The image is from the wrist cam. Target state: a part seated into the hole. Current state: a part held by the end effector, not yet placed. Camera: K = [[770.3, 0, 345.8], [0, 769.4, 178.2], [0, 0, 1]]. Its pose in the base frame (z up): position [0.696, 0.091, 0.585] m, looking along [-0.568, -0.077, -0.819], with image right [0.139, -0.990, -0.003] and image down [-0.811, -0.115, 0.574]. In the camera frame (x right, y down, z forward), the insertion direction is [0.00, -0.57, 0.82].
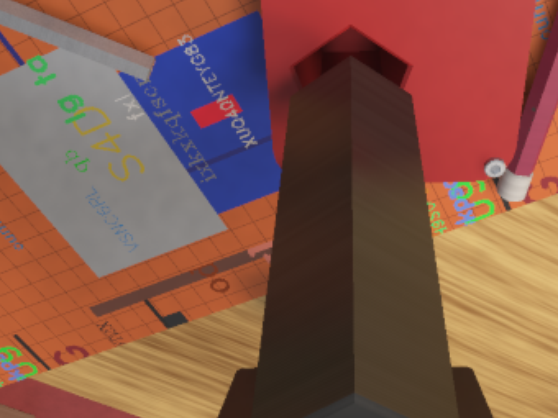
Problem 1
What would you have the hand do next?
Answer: It's lined up and straight, so guide it straight in.

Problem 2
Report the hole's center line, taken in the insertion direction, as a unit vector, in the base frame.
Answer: [0.00, 0.00, -1.00]

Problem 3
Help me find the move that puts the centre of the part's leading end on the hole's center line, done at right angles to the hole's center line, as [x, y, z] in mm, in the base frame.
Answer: [0.1, 0.0, 0.0]

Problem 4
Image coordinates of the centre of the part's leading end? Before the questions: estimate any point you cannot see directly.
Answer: (351, 111)

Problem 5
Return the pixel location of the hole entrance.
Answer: (351, 84)

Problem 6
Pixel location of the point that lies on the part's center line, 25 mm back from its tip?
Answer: (351, 168)

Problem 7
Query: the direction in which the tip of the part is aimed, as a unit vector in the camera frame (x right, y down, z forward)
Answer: [0.00, -0.57, 0.82]

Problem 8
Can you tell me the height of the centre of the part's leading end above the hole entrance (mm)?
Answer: 13.8

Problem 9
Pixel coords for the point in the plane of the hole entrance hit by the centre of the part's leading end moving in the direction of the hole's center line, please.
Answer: (351, 84)
